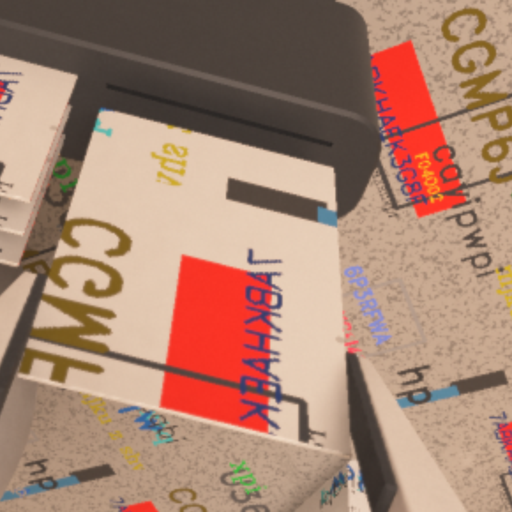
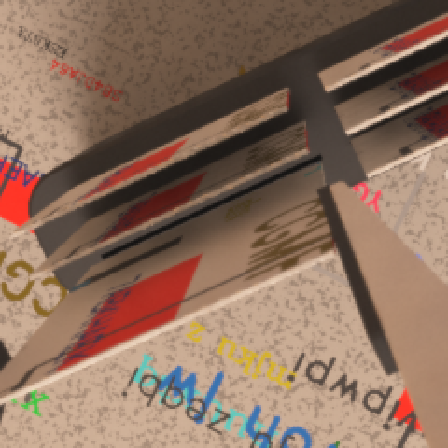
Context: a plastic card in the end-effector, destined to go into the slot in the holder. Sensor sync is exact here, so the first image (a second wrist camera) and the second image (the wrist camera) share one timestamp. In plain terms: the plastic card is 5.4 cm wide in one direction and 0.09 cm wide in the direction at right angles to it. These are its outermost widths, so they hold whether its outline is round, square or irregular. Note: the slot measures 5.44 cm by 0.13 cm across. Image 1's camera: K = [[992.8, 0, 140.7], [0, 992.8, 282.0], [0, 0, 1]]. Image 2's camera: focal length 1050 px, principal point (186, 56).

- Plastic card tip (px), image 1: (217, 139)
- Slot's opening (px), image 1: (219, 115)
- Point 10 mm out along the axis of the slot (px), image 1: (217, 137)
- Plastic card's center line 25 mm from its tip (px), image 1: (210, 201)
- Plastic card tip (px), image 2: (205, 216)
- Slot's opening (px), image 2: (210, 207)
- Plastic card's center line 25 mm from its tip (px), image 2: (193, 240)
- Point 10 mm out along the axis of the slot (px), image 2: (206, 215)
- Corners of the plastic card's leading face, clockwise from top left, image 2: (97, 263), (314, 164), (316, 168), (99, 267)
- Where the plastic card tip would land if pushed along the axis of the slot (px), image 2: (209, 207)
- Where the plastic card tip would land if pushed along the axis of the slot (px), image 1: (220, 115)
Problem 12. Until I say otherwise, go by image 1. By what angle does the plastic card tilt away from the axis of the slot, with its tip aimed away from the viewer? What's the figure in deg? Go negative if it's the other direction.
0.0
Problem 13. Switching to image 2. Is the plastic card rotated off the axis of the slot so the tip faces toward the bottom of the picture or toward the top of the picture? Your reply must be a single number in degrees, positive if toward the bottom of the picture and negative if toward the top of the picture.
-0.2
